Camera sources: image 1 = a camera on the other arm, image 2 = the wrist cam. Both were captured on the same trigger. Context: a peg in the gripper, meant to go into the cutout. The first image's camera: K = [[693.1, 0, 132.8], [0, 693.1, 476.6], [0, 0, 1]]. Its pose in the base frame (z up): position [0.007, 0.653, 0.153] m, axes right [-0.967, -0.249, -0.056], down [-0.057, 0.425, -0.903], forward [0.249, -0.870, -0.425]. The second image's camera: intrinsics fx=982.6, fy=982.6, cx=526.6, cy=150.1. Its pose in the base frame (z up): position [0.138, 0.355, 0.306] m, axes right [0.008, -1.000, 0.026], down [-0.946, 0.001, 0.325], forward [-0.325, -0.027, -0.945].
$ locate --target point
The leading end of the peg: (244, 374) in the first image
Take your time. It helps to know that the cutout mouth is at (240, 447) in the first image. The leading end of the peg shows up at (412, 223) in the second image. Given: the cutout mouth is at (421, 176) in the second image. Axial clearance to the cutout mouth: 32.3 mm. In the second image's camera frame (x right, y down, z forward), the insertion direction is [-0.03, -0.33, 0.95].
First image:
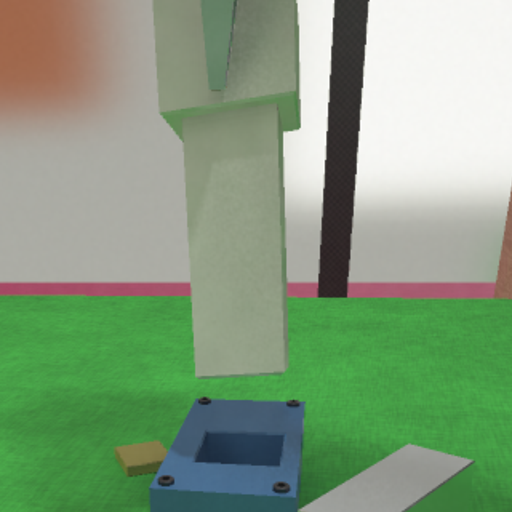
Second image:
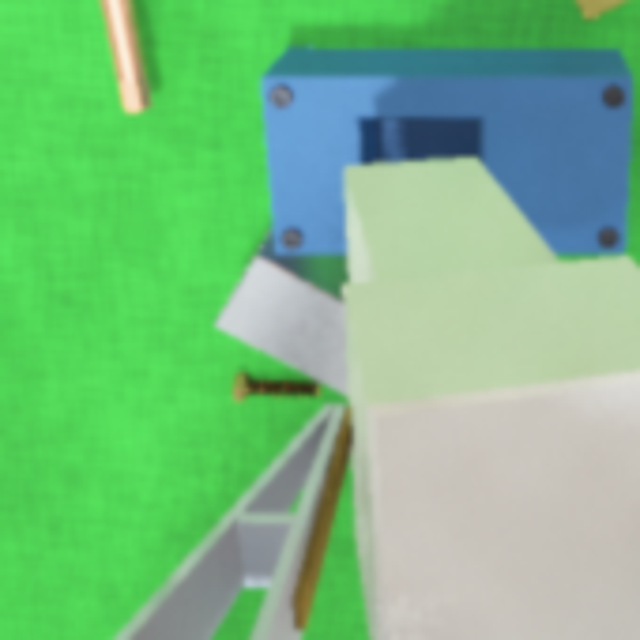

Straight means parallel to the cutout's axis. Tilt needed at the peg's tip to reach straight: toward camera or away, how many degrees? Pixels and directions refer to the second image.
Toward, 7.2°
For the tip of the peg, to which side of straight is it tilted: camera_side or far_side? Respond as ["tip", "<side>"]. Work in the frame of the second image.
["tip", "far_side"]
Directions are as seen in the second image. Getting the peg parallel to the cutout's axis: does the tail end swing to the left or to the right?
Left
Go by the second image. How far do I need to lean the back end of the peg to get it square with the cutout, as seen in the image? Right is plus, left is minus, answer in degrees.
-11.7°
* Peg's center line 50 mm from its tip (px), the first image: (239, 246)
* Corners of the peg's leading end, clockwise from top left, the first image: (199, 379), (211, 373), (286, 369), (281, 374)
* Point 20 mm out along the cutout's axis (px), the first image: (241, 402)
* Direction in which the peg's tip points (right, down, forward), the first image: [0.07, 0.98, 0.20]
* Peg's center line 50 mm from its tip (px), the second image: (445, 297)
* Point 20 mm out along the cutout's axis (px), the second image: (416, 202)
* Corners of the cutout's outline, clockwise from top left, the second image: (359, 120), (480, 120), (481, 230), (364, 231)
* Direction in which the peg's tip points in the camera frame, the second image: [-0.25, -0.24, 0.94]
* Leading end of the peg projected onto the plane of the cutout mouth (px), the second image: (421, 180)
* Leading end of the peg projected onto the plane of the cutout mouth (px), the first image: (243, 447)
